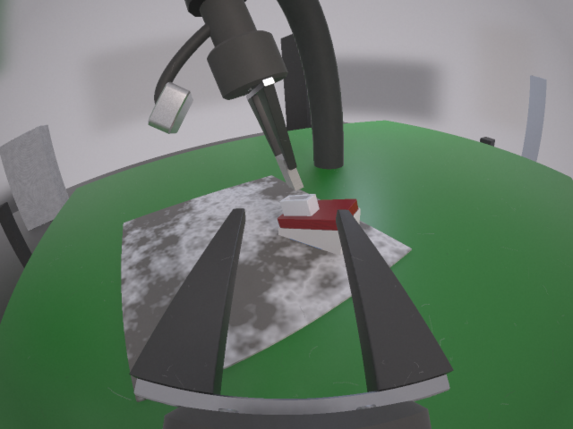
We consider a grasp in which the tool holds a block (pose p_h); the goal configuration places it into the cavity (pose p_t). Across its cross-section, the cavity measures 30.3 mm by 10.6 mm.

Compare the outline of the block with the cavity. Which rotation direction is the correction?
Counterclockwise
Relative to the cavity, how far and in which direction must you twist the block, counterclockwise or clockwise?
Twist it 37° counterclockwise.
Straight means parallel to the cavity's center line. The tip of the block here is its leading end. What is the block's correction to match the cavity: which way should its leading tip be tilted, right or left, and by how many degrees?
Left, 6 degrees
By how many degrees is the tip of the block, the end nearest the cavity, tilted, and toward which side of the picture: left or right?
6° to the right
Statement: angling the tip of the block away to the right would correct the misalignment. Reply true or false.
false
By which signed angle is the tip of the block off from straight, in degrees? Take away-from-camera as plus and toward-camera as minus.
+8°
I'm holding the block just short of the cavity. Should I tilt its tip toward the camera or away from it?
Toward the camera.
